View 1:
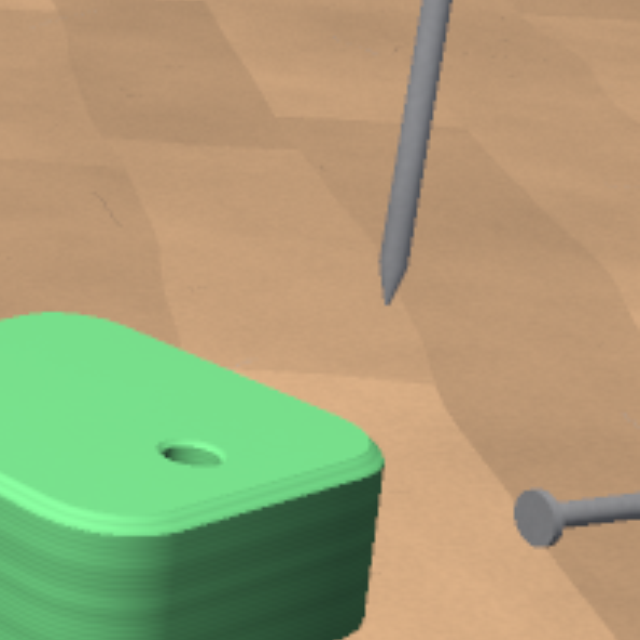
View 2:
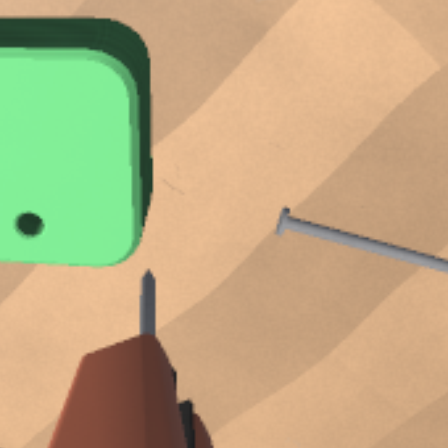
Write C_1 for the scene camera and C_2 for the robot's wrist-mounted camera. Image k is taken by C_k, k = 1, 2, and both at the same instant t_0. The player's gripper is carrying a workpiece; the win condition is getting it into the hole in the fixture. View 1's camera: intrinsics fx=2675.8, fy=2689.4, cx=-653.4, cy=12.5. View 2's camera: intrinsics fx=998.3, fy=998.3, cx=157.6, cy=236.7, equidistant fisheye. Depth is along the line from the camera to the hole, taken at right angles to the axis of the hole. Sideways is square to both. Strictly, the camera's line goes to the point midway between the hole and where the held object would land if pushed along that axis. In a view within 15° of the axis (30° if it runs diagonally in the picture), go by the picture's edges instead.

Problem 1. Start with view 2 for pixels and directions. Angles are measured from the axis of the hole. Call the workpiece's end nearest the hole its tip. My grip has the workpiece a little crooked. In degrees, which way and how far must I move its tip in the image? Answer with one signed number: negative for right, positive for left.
-6°

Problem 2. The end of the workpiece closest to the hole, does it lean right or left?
It leans left.

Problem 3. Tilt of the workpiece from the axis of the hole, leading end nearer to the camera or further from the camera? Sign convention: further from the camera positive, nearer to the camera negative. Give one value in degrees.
5

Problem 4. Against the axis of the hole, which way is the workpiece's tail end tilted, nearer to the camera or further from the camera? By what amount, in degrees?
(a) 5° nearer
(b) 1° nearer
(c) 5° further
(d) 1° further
a
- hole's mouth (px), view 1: (192, 452)
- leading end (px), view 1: (386, 305)
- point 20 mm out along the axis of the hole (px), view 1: (217, 232)
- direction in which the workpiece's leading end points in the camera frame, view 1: [-0.11, 0.98, 0.14]
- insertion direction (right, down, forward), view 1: [-0.03, 0.97, 0.24]
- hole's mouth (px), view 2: (30, 226)
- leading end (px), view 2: (148, 270)
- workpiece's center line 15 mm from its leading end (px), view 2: (147, 320)
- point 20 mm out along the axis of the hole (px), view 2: (1, 290)
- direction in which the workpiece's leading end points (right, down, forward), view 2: [0.00, -0.48, 0.87]
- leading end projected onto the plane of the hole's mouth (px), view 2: (156, 237)
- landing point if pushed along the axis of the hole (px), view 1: (373, 410)

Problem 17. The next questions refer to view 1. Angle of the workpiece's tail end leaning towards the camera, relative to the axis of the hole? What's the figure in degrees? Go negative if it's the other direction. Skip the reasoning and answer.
-7

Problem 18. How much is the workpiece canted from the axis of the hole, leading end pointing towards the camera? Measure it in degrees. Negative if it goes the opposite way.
7

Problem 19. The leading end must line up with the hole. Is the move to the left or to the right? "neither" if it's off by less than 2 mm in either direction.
left

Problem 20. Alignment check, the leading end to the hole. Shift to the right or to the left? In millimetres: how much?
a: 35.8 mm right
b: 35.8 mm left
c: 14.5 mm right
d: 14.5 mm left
d
